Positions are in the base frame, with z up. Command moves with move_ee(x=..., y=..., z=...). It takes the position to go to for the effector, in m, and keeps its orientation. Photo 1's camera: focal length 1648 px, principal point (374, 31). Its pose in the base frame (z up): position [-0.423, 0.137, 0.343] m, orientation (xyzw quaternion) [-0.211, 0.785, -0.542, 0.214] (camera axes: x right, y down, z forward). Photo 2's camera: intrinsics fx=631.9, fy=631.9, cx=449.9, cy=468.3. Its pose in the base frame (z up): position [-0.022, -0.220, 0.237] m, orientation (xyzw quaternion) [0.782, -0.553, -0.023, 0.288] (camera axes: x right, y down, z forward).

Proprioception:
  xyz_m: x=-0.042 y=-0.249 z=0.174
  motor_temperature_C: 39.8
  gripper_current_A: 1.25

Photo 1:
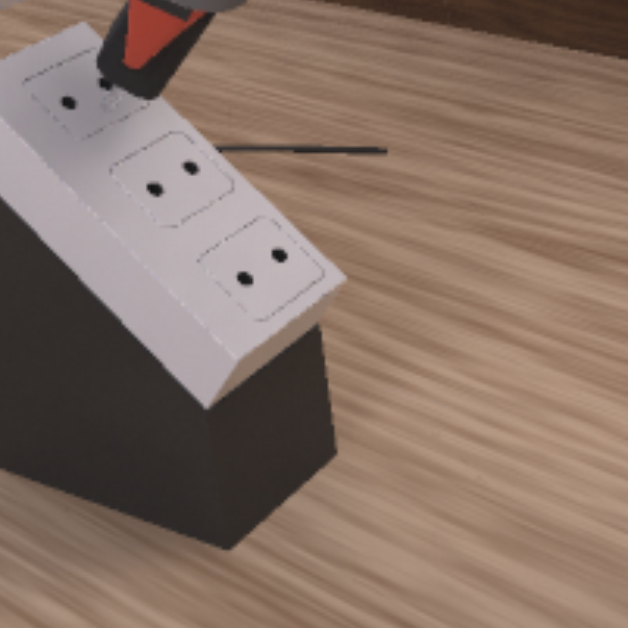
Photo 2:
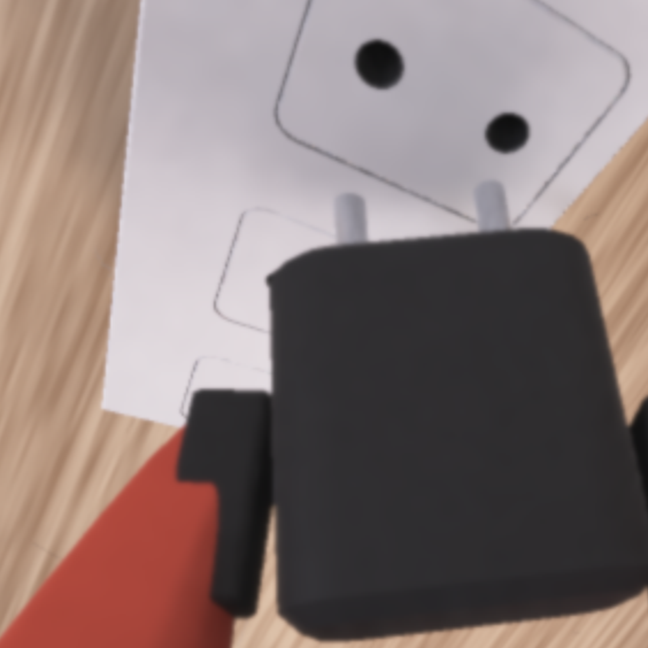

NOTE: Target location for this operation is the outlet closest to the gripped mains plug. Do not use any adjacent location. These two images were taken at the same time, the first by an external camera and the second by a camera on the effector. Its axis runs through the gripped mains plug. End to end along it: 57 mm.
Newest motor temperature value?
39.8 C
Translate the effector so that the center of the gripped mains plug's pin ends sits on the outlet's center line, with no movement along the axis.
move_ee(x=-0.035, y=-0.249, z=0.179)
